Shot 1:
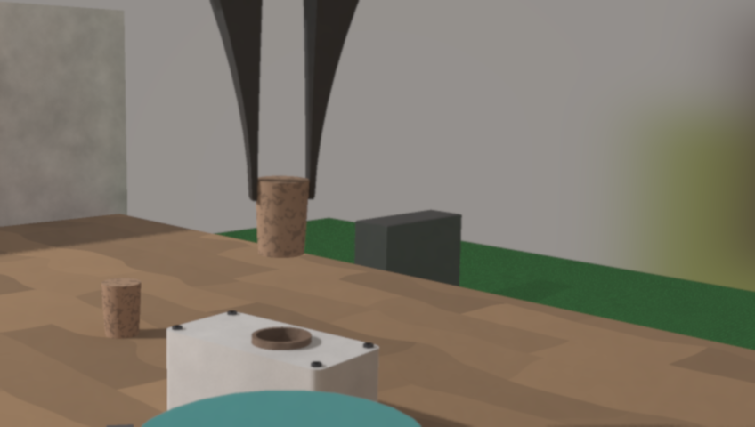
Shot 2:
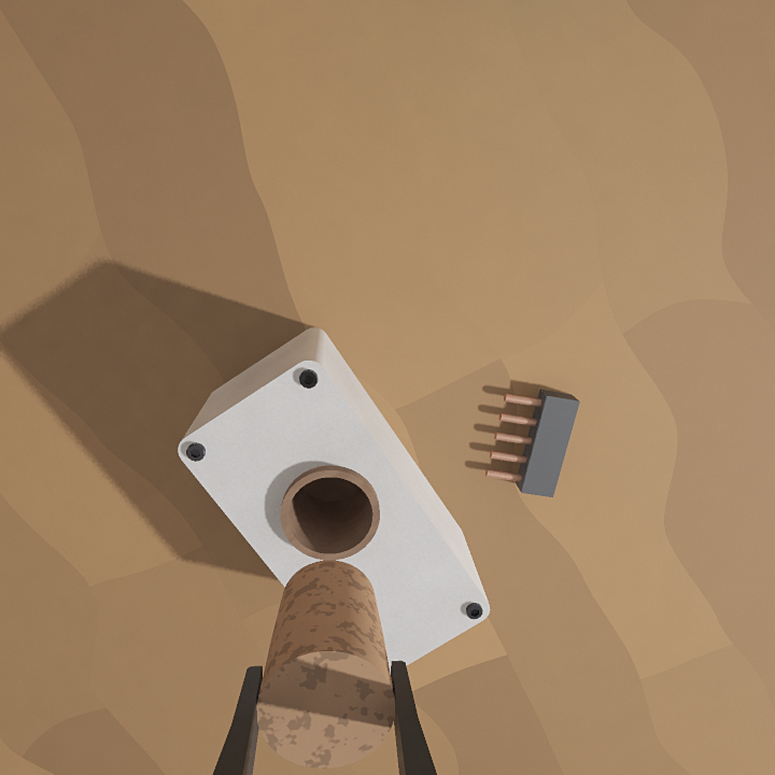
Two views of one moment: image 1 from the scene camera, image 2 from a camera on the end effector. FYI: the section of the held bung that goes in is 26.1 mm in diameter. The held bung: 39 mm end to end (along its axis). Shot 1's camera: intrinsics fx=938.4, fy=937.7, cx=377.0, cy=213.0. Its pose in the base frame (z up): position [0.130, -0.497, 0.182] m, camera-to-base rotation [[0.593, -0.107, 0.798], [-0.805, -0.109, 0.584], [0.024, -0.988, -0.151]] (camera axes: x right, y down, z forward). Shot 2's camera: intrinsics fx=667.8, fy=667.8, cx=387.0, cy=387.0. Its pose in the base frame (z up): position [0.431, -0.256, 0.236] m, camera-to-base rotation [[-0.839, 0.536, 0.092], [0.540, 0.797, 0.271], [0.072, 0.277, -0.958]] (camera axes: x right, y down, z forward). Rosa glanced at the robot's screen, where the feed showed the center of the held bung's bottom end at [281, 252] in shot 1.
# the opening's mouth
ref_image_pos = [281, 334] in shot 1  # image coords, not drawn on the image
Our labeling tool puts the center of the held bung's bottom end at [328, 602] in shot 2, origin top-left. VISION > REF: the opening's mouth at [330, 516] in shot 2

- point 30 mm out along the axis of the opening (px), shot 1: [281, 279]
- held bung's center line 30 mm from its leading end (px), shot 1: [282, 196]
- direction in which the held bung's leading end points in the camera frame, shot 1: [-0.03, 0.98, 0.17]
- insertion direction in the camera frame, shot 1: [-0.02, 0.99, 0.15]
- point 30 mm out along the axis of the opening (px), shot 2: [329, 566]
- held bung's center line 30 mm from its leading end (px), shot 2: [327, 681]
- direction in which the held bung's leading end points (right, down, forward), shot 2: [-0.07, -0.25, 0.96]
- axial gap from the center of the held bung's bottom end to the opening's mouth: 43.5 mm
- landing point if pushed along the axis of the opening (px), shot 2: [330, 521]
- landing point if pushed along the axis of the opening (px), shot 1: [280, 333]
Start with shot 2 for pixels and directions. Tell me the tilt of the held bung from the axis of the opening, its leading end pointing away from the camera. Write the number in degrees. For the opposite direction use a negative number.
1.4
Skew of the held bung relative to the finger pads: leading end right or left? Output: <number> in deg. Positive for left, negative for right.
0.1
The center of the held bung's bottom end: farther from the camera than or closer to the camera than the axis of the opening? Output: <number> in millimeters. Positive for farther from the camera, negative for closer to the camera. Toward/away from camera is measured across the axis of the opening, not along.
2.0
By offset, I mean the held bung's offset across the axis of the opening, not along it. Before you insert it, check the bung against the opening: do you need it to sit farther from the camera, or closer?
Closer
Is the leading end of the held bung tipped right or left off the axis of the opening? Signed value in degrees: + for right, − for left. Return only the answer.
0.0
